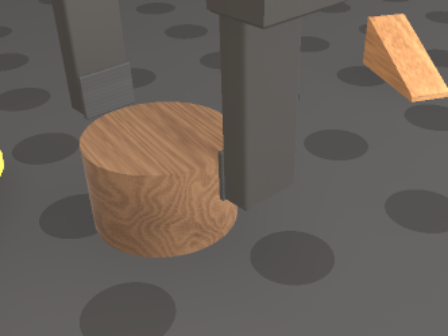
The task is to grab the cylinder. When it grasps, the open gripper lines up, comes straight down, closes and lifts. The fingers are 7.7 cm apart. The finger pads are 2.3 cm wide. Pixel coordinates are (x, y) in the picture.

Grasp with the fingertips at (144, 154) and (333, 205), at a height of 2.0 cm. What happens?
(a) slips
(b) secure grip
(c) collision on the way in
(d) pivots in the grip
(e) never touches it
c
